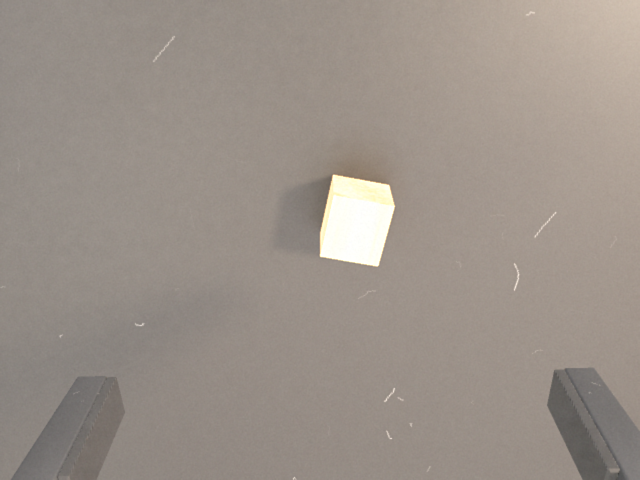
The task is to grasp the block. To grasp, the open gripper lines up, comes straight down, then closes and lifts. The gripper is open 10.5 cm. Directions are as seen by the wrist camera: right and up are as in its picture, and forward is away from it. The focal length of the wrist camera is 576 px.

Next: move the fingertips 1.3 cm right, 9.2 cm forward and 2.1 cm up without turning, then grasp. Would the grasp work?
No

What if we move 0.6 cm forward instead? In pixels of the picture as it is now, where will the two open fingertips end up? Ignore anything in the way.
[130, 387] and [539, 380]

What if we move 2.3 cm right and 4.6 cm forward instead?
[240, 356] and [564, 350]

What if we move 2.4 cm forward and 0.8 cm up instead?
[150, 345] and [515, 338]

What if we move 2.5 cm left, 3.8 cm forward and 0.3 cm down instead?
[83, 370] and [419, 365]
